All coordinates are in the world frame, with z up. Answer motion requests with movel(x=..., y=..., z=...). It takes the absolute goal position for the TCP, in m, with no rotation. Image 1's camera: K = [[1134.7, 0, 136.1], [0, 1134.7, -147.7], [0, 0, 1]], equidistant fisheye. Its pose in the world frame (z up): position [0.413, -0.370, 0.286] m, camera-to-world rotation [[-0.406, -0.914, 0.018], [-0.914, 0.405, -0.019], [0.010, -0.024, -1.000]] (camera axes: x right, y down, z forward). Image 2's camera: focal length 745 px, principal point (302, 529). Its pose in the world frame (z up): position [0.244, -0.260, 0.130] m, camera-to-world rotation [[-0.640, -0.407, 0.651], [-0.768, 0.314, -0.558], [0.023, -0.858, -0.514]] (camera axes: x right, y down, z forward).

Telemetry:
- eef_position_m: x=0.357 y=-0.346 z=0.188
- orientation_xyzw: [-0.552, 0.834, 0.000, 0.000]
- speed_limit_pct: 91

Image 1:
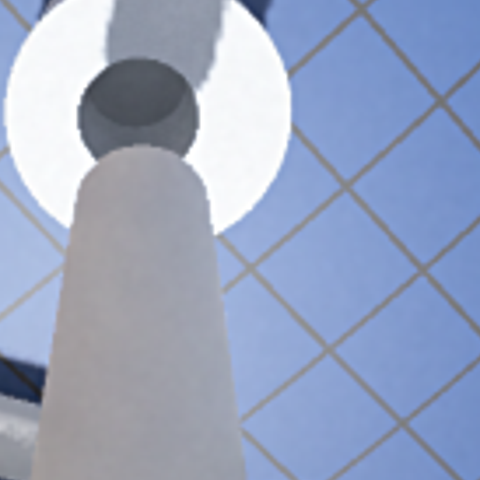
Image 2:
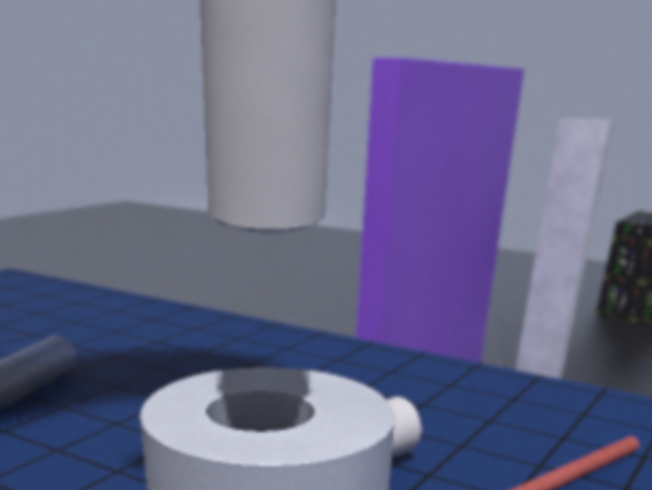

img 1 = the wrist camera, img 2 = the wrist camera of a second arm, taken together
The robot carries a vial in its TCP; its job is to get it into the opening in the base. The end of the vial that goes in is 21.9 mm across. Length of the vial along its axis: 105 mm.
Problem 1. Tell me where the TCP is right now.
x=0.357 y=-0.346 z=0.188
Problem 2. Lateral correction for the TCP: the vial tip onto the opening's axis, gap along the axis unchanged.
movel(x=0.362, y=-0.348, z=0.188)
